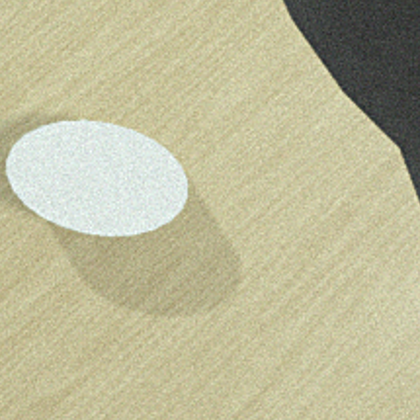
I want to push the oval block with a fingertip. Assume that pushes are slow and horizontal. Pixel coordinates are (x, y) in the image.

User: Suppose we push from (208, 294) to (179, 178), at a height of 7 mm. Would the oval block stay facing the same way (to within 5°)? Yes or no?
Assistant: No
